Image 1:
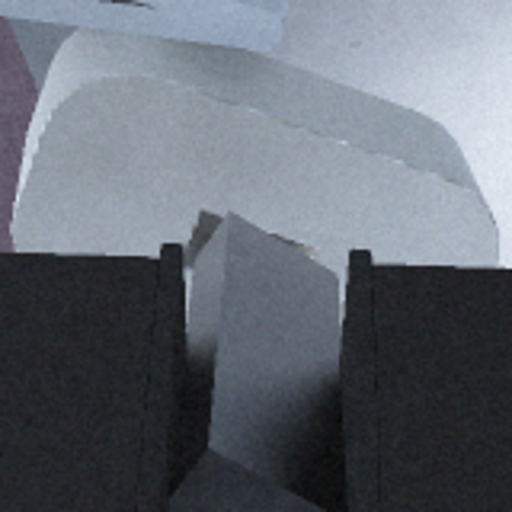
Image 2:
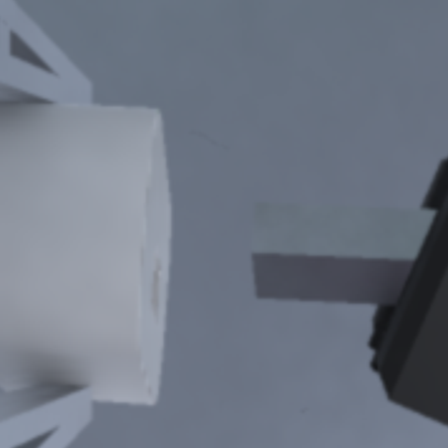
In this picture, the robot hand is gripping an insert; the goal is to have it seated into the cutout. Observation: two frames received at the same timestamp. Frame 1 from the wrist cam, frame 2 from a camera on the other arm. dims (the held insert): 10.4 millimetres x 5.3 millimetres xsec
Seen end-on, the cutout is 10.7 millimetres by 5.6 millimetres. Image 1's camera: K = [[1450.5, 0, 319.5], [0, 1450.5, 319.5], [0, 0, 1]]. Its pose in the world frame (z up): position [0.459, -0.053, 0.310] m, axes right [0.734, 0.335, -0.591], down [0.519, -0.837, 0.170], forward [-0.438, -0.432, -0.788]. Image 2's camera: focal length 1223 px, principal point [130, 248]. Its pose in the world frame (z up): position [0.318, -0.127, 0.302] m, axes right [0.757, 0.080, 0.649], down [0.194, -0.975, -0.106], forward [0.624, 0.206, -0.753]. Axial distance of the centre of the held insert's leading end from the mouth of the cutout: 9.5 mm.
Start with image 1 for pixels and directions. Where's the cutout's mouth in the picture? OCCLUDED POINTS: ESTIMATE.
[247, 257]
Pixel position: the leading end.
[266, 267]
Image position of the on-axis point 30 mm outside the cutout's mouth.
[276, 451]
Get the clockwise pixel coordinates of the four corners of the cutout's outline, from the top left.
[201, 211], [315, 248], [291, 301], [179, 265]
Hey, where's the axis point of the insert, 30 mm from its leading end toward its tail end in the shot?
[260, 476]
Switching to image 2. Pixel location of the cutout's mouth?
[156, 285]
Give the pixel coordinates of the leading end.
[255, 251]
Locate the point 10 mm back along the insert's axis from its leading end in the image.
[359, 256]
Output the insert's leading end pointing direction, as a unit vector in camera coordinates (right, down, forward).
[-0.98, -0.05, 0.17]
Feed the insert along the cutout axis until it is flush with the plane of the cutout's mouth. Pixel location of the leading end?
[159, 245]
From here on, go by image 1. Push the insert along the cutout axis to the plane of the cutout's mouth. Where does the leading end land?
[258, 217]
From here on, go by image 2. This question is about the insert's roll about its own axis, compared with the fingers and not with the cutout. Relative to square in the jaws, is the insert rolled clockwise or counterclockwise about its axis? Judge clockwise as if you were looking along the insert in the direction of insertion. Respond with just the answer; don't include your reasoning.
clockwise
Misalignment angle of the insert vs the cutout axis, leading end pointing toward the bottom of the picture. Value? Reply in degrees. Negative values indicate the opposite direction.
1
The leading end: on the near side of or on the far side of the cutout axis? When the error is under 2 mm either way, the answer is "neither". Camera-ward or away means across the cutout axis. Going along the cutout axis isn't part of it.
neither
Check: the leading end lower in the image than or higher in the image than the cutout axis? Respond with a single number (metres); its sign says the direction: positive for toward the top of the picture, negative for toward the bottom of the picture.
0.0040
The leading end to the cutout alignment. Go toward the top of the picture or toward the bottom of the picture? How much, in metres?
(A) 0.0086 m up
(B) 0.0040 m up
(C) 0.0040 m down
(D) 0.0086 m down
C
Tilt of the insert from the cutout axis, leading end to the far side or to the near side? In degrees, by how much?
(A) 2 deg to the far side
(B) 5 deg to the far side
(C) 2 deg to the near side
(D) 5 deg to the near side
B
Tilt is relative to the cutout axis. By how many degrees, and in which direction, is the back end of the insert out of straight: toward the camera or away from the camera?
5°, toward the camera
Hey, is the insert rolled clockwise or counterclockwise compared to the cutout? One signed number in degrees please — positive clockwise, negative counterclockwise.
11
